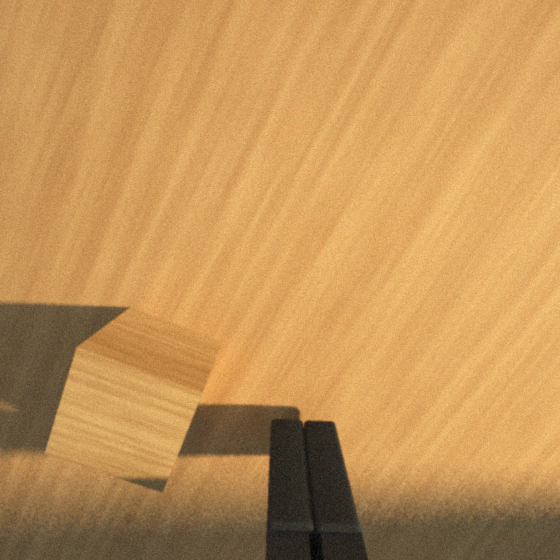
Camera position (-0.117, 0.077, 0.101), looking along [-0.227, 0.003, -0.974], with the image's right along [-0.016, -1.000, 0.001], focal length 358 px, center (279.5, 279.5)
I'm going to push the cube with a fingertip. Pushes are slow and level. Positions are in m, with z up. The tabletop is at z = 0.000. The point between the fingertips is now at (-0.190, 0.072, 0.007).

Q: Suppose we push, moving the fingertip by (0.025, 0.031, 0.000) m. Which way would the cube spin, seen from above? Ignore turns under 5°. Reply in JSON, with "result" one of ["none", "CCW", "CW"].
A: {"result": "CCW"}
